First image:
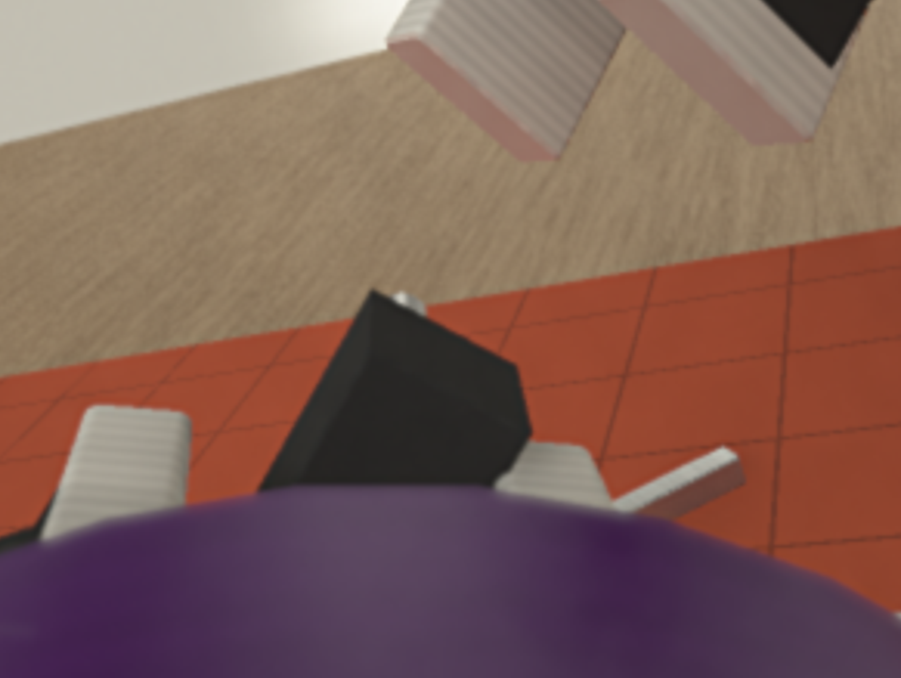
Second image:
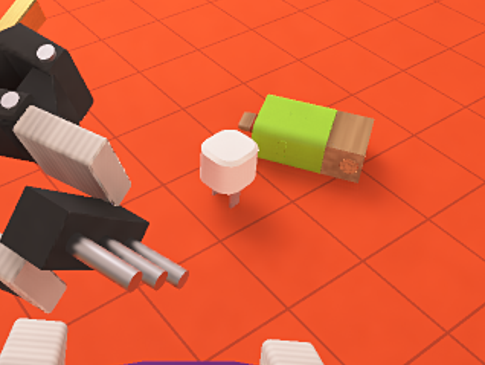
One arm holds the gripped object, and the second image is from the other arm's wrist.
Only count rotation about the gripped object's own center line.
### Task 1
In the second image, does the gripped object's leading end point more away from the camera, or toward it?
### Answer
toward
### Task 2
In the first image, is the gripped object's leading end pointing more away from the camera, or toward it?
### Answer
away
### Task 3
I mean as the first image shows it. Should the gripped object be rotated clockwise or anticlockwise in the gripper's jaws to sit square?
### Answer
anticlockwise
